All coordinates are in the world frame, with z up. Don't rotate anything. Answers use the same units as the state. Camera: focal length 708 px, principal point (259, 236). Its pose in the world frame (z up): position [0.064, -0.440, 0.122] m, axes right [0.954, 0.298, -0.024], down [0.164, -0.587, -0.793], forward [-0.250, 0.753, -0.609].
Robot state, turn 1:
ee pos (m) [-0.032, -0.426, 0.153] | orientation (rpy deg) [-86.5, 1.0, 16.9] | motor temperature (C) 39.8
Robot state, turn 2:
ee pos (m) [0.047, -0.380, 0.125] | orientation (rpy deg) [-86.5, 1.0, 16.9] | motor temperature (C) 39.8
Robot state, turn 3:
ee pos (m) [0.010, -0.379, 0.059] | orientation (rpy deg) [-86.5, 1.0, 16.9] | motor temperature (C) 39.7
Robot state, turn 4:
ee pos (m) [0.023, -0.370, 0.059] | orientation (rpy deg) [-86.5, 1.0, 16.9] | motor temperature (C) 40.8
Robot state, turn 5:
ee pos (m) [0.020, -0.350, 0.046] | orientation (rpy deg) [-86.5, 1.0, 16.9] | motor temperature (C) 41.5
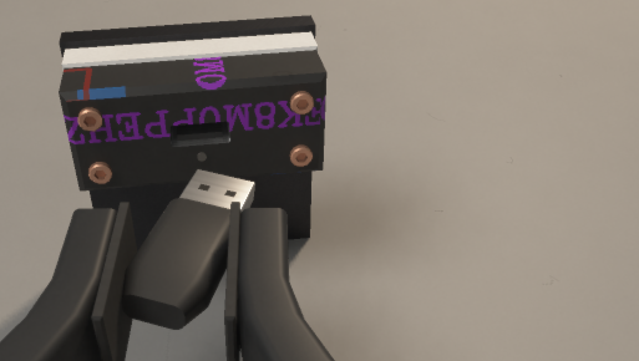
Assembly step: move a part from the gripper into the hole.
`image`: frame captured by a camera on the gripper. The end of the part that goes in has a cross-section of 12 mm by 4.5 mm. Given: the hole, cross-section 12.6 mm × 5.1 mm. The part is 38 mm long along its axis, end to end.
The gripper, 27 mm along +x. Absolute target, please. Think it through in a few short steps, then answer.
Now at [0.020, -0.350, 0.046]
Move by [0.027, 0.000, 0.000]
x: 0.020 + 0.027 = 0.047
y: -0.350 + 0.000 = -0.350
z: 0.046 + 0.000 = 0.046
Answer: [0.047, -0.350, 0.046]
